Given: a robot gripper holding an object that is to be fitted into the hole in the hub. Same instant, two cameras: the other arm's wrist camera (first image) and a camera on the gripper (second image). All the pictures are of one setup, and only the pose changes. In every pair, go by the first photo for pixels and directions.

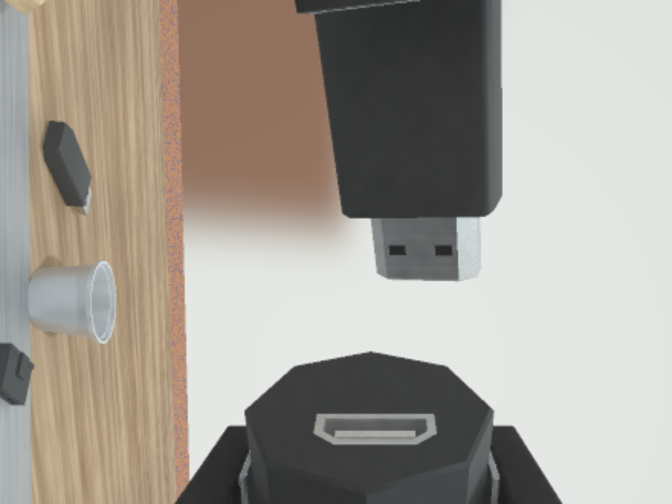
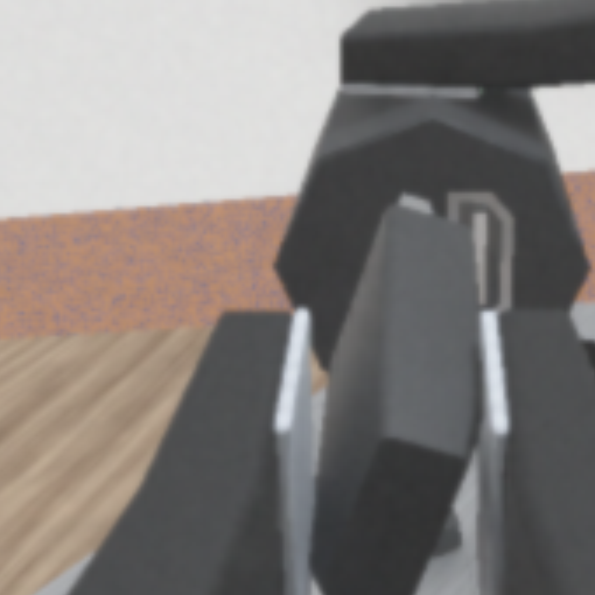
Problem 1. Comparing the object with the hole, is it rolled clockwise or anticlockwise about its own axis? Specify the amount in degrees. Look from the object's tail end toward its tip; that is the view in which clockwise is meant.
Clockwise, 19°
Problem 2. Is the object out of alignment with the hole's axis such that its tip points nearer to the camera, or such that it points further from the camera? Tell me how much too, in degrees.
Further, 1°
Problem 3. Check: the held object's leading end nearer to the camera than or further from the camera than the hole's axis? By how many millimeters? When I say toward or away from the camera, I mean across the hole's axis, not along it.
Further, 8.7 mm
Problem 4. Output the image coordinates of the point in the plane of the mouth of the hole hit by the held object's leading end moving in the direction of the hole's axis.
(421, 396)

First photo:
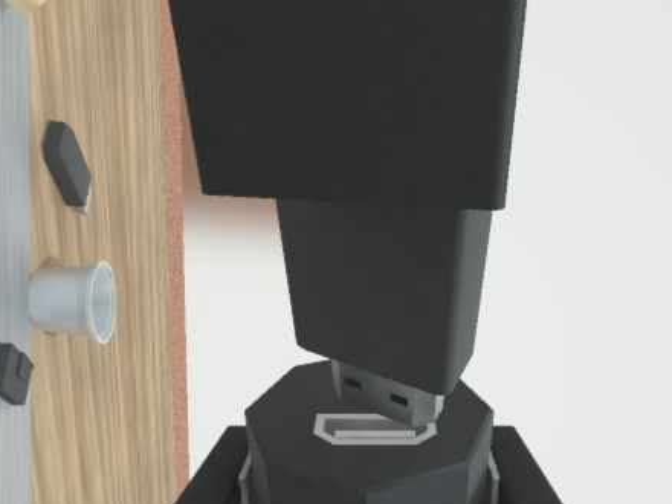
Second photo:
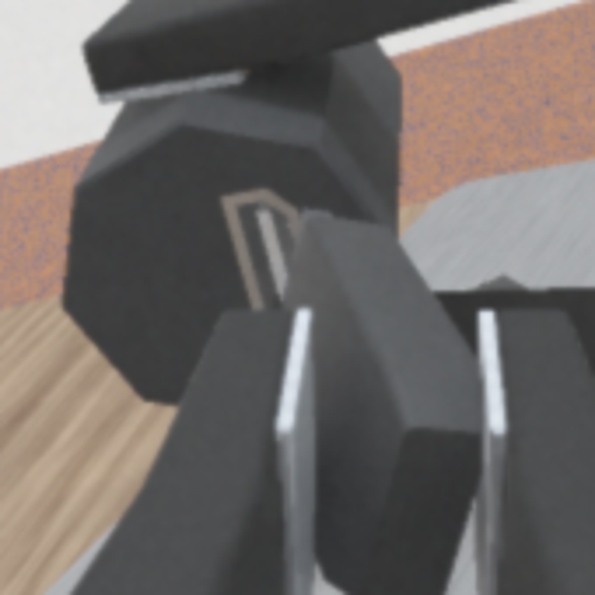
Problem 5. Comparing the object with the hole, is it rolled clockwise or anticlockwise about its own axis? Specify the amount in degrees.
Clockwise, 27°
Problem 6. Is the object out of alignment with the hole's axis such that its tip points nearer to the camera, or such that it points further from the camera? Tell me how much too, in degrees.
Further, 15°
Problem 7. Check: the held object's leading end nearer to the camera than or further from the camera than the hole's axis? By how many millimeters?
Nearer, 4.4 mm
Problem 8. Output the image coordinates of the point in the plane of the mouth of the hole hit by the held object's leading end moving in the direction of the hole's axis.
(383, 448)

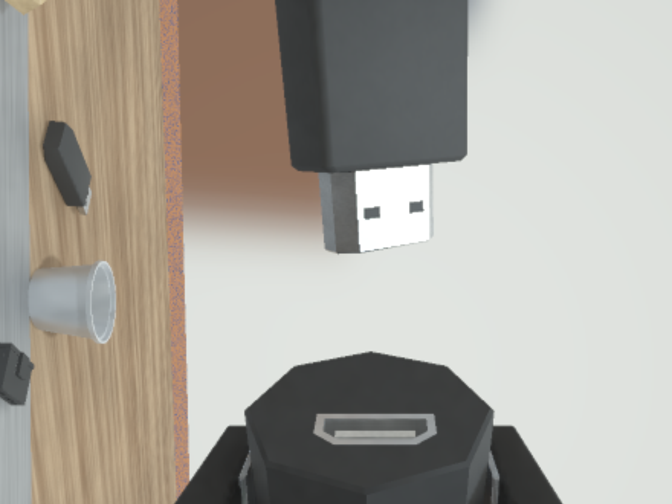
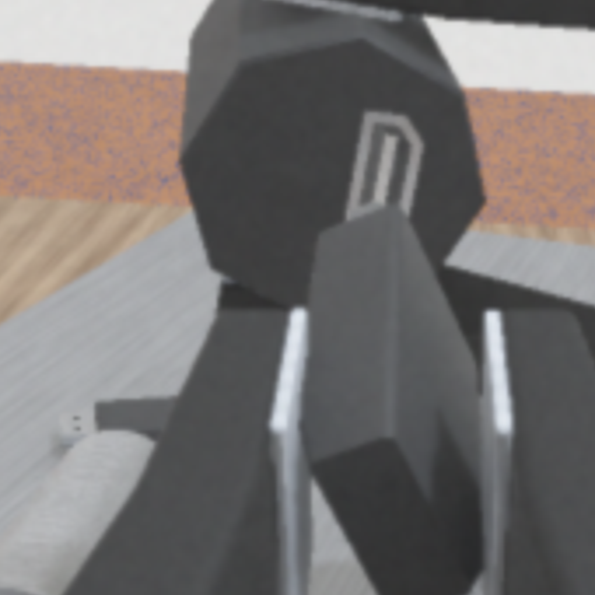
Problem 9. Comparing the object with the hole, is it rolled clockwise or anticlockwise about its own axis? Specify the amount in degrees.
Anticlockwise, 34°
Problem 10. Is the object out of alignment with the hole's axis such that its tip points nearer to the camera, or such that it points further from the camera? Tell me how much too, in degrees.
Nearer, 7°
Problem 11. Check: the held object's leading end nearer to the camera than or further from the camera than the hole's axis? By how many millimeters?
Further, 1.4 mm
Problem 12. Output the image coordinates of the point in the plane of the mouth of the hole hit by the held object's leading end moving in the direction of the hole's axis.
(384, 423)

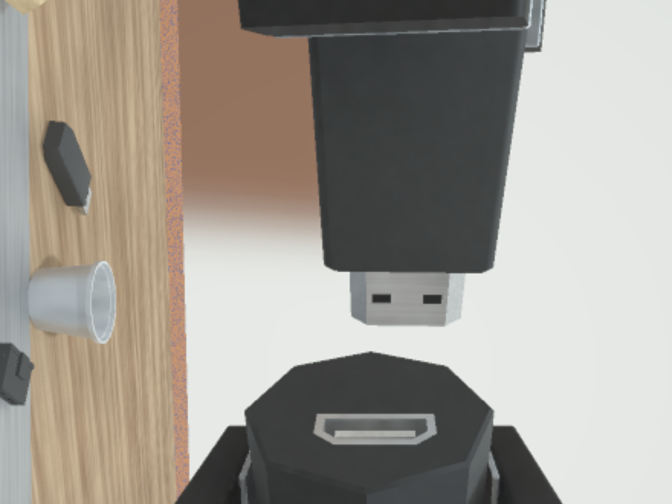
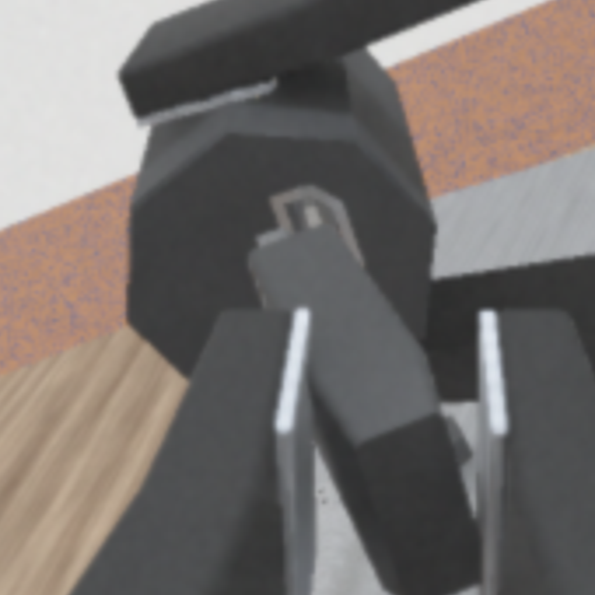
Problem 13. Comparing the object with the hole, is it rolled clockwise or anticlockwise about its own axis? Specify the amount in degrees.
Clockwise, 1°
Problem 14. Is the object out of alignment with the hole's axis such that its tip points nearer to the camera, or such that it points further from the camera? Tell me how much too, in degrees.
Further, 11°
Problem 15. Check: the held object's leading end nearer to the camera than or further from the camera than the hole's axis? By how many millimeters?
Further, 2.2 mm
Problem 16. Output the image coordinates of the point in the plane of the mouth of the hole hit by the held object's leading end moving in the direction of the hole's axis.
(403, 420)

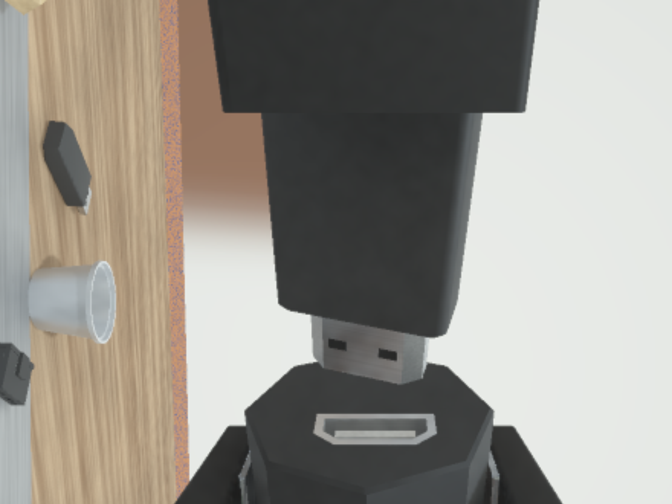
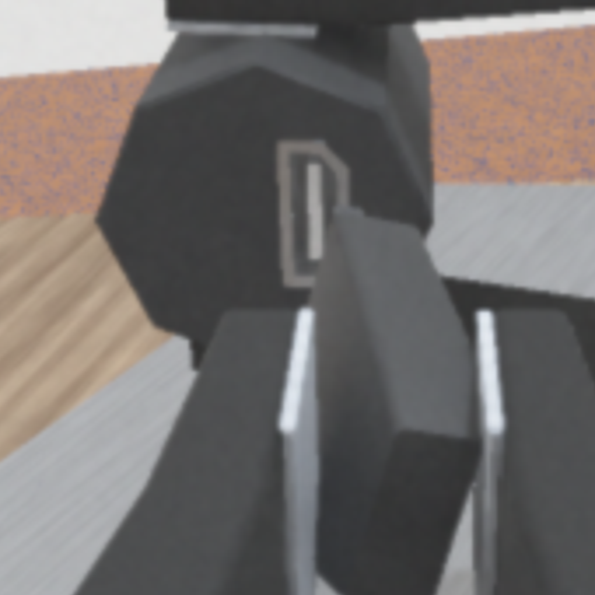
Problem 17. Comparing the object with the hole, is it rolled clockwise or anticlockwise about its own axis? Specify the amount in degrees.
Clockwise, 16°
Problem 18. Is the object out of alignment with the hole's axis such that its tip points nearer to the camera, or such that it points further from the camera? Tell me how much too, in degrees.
Further, 10°
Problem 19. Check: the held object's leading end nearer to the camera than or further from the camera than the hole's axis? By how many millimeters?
Nearer, 3.3 mm
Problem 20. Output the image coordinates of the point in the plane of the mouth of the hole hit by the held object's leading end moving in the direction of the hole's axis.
(368, 443)
